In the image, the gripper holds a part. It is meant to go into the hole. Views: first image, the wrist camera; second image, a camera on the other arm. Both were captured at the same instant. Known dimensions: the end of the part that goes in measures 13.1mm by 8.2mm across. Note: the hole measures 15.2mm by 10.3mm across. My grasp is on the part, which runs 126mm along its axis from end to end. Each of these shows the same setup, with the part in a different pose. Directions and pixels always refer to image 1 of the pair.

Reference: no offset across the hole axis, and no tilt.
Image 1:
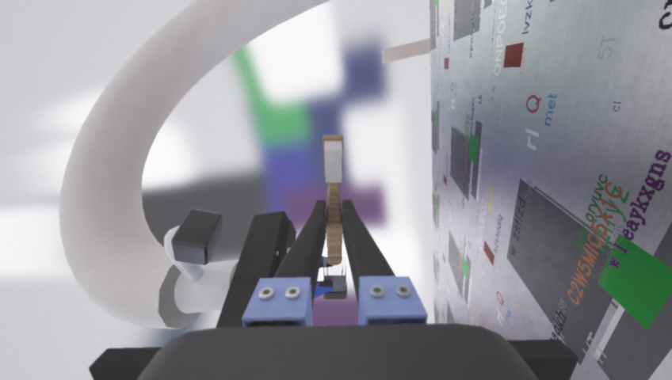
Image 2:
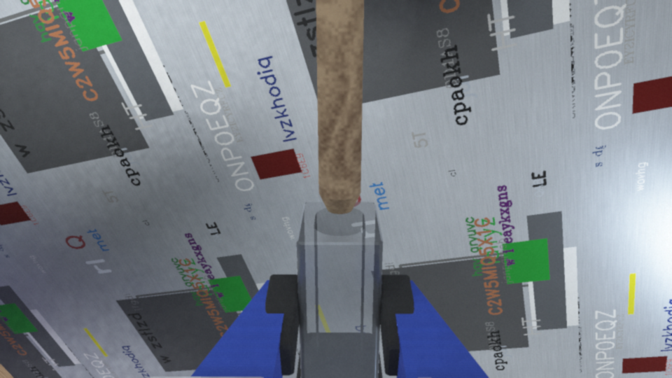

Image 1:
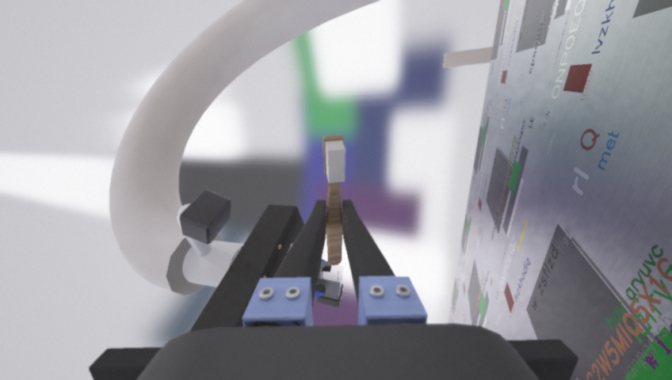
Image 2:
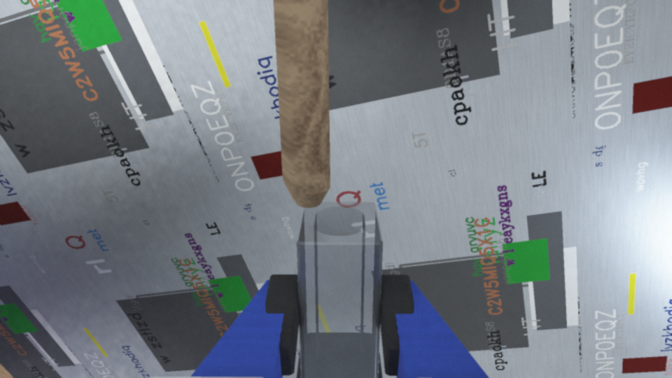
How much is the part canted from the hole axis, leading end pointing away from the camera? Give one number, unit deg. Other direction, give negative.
-1
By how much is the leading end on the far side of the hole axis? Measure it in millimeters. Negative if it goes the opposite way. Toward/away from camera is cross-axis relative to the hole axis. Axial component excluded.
6
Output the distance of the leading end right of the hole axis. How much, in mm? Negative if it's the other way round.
4
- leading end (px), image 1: [334, 263]

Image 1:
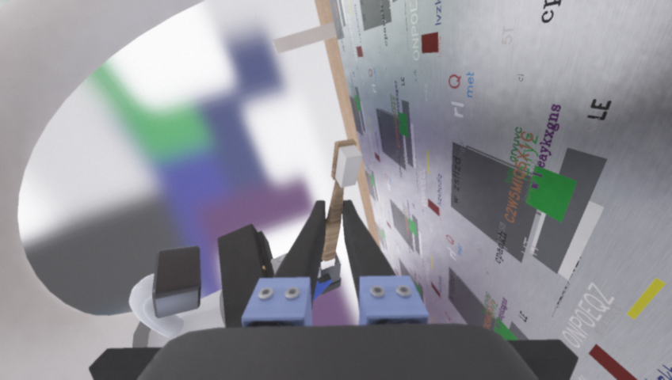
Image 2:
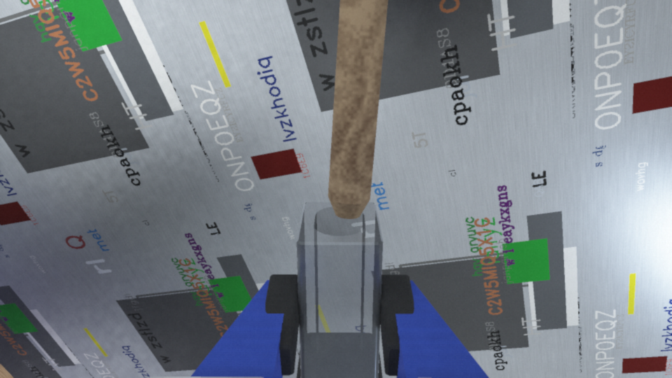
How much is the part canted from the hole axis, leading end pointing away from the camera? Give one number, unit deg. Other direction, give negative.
2
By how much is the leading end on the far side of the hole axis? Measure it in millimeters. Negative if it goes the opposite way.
-2
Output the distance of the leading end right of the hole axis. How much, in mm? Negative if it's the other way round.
0
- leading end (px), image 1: [327, 258]

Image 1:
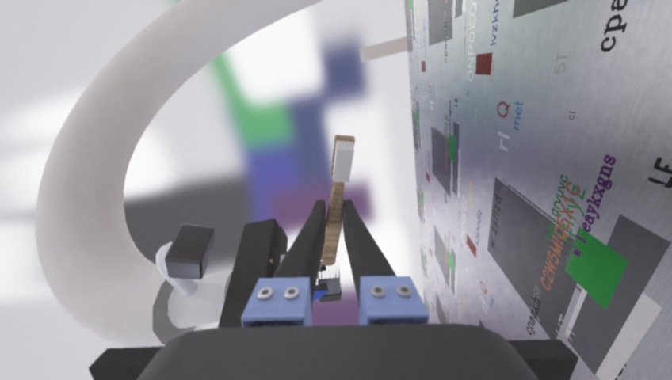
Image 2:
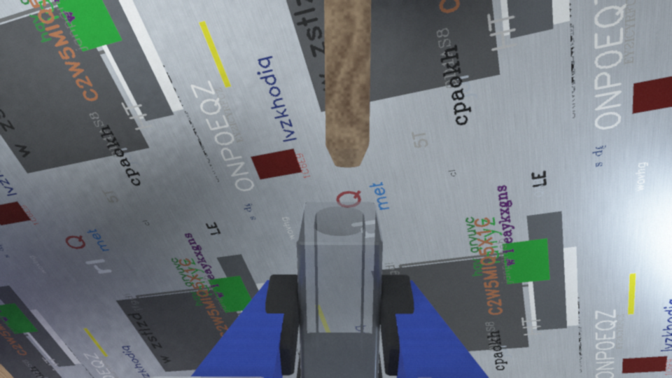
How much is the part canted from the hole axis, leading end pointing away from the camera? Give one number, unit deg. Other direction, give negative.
0
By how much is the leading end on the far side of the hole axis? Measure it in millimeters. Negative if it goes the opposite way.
-2
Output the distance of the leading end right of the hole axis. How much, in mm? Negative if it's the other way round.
0
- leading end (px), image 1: [328, 263]

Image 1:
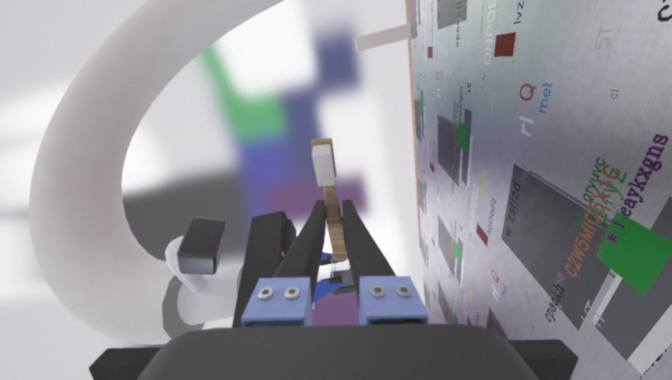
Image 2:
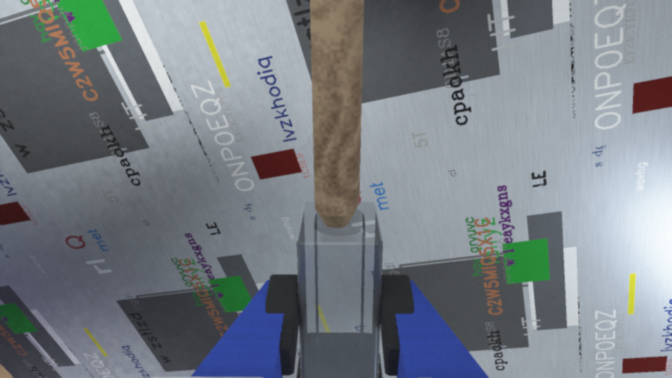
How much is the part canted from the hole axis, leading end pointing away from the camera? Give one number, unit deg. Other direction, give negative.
1
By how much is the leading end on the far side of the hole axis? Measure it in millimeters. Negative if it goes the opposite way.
0
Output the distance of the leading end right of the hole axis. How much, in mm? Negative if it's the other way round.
-2
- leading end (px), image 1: [340, 259]
